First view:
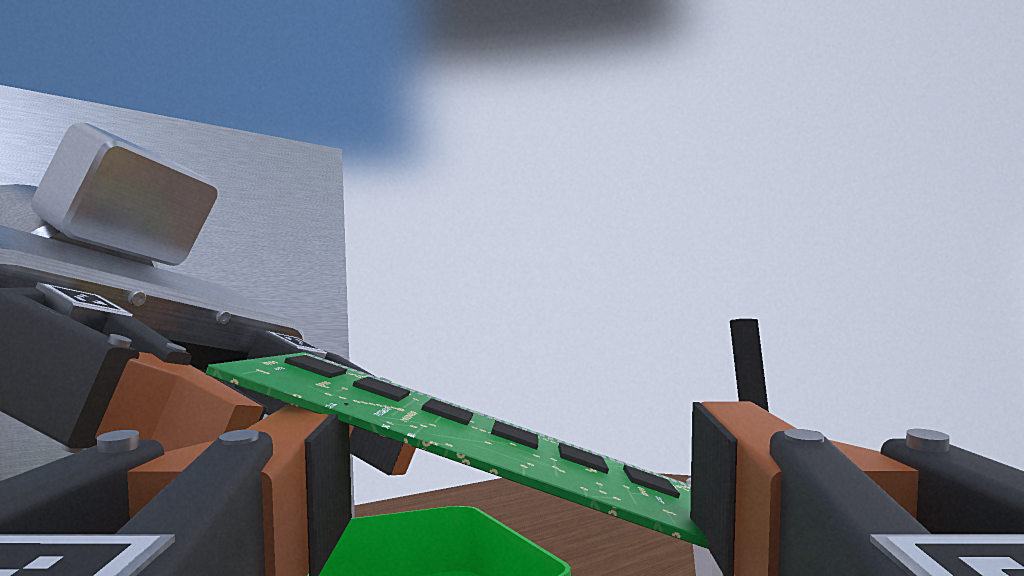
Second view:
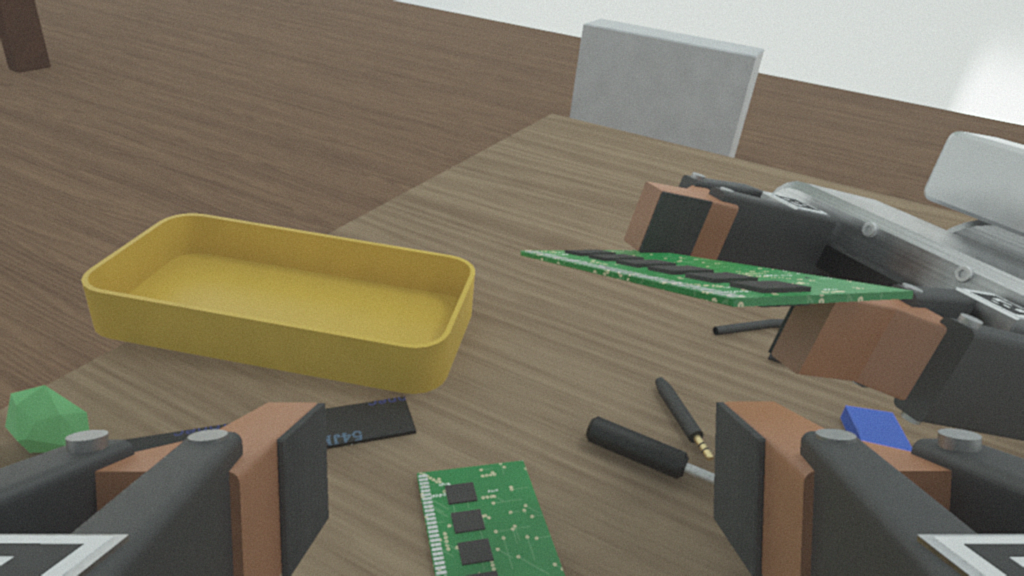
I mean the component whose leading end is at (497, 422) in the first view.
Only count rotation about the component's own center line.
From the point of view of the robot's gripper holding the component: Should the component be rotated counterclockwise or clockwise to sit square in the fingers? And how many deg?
19° counterclockwise
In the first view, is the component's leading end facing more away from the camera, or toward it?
Away
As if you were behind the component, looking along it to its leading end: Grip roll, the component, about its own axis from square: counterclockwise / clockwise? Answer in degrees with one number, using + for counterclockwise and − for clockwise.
-19
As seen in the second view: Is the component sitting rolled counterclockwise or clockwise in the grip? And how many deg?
19° counterclockwise
